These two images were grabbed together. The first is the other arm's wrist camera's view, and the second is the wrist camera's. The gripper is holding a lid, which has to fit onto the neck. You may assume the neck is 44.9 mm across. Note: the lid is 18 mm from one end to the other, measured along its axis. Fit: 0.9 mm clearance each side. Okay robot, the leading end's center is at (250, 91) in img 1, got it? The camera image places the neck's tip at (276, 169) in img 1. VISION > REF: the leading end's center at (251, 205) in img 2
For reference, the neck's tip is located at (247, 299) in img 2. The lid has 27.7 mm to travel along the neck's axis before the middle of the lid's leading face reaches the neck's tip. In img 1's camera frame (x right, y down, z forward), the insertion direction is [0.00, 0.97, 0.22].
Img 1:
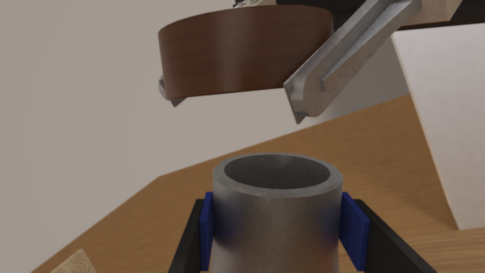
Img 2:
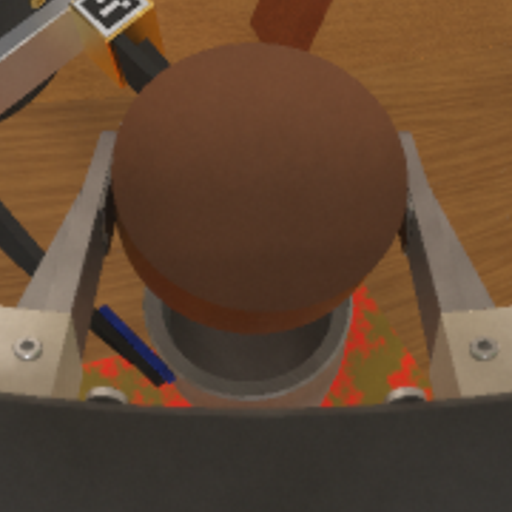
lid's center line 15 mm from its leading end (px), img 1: (245, 41)
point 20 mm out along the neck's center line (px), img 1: (277, 112)
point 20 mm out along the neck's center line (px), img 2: (244, 276)
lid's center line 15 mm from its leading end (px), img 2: (260, 175)
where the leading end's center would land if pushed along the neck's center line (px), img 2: (254, 247)
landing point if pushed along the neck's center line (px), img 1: (249, 176)
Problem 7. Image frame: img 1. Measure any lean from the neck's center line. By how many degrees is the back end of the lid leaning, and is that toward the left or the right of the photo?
6°, toward the left.
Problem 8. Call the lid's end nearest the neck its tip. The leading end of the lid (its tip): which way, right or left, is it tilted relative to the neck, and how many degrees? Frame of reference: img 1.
Right, 6°
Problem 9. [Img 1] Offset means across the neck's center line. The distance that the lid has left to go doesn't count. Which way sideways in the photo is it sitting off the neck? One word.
left
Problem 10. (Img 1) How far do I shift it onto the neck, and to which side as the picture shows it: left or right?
9 mm to the right
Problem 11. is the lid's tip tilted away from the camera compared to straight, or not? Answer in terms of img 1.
no
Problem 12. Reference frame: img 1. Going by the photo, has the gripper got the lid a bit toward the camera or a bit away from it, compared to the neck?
A bit toward the camera, 8 mm.
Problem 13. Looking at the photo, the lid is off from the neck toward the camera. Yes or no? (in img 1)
Yes
